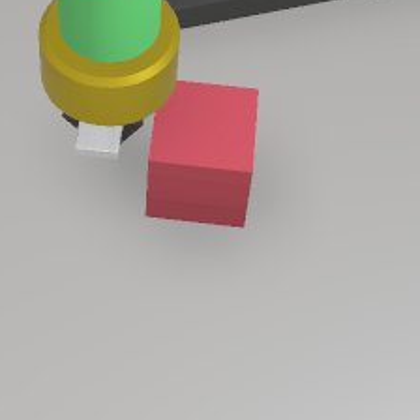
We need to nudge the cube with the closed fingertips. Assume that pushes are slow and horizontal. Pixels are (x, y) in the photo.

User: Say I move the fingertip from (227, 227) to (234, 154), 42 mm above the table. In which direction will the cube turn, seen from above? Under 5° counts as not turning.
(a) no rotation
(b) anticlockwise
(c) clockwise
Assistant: b
